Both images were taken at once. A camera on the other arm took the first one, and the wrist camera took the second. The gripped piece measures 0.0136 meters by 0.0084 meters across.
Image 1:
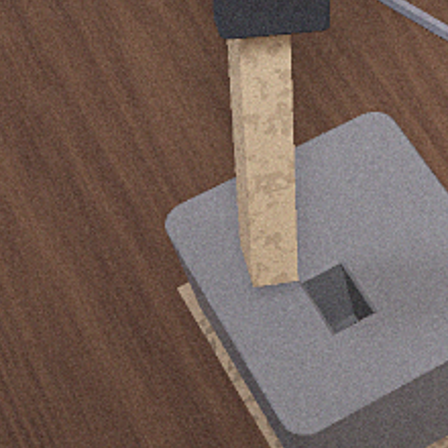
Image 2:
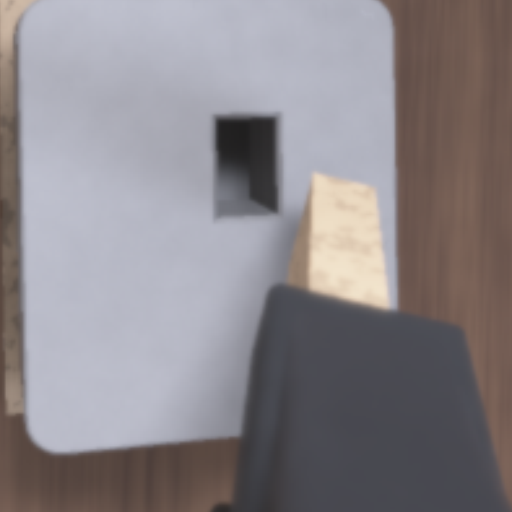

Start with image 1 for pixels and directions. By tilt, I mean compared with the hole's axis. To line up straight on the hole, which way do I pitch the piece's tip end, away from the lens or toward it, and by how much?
Away from the lens, 15.9°
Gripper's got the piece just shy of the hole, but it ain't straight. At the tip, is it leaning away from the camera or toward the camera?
Toward
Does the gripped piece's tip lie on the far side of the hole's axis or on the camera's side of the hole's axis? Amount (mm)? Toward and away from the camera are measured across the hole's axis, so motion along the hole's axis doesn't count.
5.2 mm to the far side
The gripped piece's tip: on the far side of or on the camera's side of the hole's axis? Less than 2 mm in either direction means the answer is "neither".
Far side
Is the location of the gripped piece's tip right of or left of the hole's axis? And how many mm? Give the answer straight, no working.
10.6 mm left
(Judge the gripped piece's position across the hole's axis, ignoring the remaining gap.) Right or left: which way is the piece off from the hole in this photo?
It's off to the left.
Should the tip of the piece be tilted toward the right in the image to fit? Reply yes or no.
yes
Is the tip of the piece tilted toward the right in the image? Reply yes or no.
no
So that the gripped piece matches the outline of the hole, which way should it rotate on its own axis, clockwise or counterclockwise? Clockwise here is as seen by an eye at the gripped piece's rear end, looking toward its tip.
Counterclockwise
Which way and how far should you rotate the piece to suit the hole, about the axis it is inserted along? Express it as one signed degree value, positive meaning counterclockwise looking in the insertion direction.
+13.5°
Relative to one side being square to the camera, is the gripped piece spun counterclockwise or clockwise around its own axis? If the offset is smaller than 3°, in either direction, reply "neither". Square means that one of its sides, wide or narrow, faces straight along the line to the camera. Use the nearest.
Counterclockwise
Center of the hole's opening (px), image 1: (337, 295)
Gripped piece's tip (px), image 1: (268, 262)
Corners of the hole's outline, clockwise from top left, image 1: (301, 281), (340, 261), (373, 310), (334, 331)
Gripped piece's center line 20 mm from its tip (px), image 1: (264, 175)
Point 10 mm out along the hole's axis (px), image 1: (329, 267)
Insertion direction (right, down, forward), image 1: [0.04, 0.51, 0.86]
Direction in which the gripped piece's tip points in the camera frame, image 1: [-0.08, 0.76, 0.64]
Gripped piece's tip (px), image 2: (331, 226)
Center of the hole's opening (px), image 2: (248, 167)
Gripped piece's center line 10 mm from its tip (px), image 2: (331, 255)
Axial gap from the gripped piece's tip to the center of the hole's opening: 10.1 mm
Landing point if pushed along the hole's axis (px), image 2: (312, 217)
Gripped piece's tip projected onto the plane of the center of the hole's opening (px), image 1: (278, 290)
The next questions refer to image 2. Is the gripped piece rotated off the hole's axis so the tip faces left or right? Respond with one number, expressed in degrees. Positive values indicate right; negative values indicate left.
15.2
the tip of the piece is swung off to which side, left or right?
right
